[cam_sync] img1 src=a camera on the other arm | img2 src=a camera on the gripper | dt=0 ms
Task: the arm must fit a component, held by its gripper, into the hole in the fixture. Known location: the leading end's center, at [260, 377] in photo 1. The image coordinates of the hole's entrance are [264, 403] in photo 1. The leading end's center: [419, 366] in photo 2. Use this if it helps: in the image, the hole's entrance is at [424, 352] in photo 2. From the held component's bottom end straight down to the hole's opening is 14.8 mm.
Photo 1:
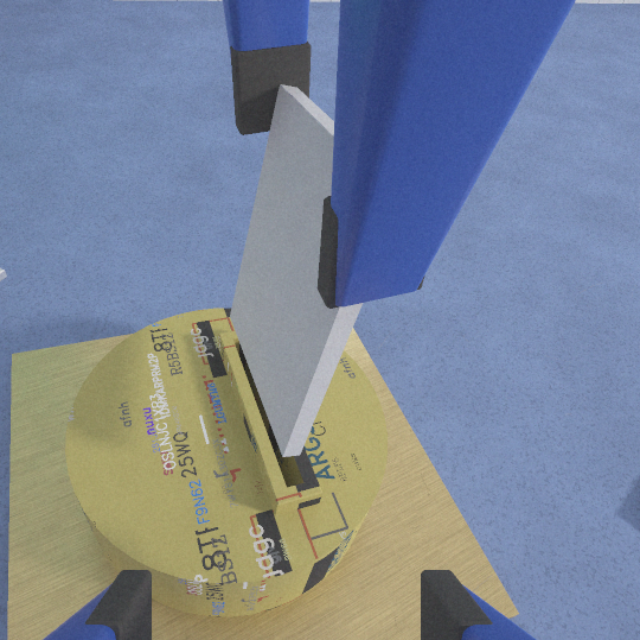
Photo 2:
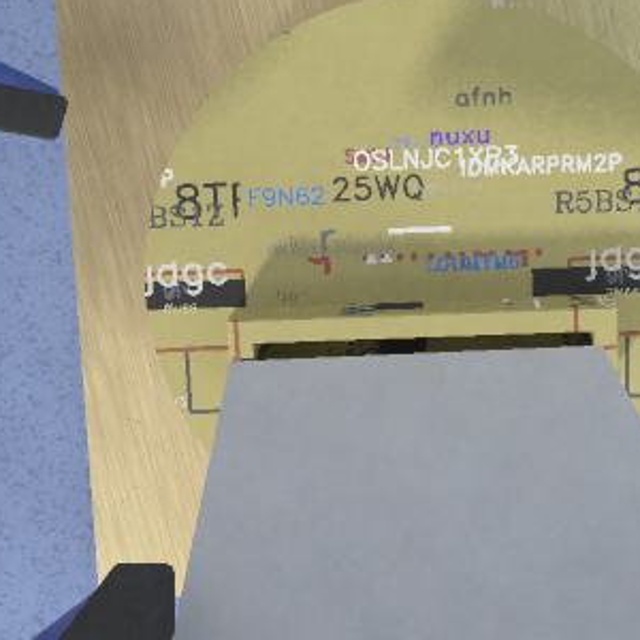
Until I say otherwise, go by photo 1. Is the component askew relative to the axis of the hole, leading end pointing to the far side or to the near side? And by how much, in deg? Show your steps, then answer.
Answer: If it were straight, the component would be seen about 39° from end-on
It's seen about 48° from end-on
Its rear end leans 48 - 39 = 9° to the far side, so its leading end points to the near side
Answer: 9 degrees to the near side
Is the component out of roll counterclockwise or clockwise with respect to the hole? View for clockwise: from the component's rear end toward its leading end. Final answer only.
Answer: Clockwise
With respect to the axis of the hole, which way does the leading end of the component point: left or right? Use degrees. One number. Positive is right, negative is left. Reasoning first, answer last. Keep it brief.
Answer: Leading end at [260, 377]
50 mm back along its center line: [303, 227]
If it were straight, that would be at [274, 239]
The difference has a component of 28.5 px right
At about 4.3 px/mm, that's 28.5 / 4.3 = 6.6 mm
Its rear end leans asin(6.6 / 50) = 8° that way, so its leading end points left
Answer: -8
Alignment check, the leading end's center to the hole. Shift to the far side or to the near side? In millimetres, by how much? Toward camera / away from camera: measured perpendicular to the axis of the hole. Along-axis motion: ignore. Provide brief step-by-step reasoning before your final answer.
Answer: Photo 1: leading end at [260, 377], hole at [264, 403]
Photo 2: leading end at [419, 366], hole at [424, 352]
Let g be the gap along the axis, d the offset away from photo 1's camera, and s the offset to the right in photo 1
s ≈ -2.3 mm
In photo 1 it looks 7.6 mm out along the axis: 0.58 g + 0.81 d + 0.01 s = 7.6
In photo 2 it looks -0.6 mm across the axis (right is positive): 0.96 d - 0.29 s = -0.6
Solving: g = 15.0 mm, d = -1.3 mm
Answer: 1.3 mm to the far side
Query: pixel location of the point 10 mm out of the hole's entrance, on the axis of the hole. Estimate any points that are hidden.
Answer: [266, 384]
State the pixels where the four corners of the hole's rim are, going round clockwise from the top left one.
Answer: [233, 339], [247, 336], [304, 482], [286, 487]
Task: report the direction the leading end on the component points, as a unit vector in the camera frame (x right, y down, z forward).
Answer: [-0.23, 0.75, 0.62]
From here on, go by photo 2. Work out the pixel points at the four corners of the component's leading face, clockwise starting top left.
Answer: [230, 360], [602, 344], [600, 371], [231, 389]
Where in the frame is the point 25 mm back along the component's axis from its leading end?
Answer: [434, 460]
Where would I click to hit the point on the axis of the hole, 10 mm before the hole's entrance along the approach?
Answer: [423, 371]
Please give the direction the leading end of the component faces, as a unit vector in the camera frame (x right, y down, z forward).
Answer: [-0.11, -0.28, 0.96]
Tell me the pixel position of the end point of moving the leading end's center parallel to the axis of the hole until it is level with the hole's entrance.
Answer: [421, 337]
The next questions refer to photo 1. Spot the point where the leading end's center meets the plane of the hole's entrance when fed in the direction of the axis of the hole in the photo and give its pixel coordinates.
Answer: [257, 405]
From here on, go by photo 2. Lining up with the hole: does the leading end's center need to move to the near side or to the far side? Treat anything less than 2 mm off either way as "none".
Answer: Far side
